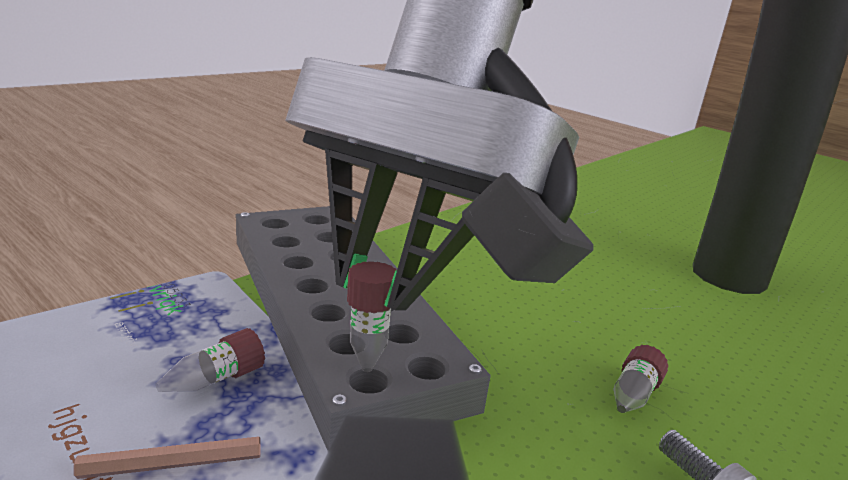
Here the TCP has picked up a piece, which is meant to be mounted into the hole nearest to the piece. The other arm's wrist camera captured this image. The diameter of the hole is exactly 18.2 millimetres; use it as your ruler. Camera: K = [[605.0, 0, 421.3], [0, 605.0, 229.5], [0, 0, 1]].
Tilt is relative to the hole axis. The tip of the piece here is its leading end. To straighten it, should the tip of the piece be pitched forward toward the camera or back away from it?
The tip should be pitched back away from the camera.

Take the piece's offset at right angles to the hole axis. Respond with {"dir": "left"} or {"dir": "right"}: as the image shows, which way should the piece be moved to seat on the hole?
{"dir": "right"}
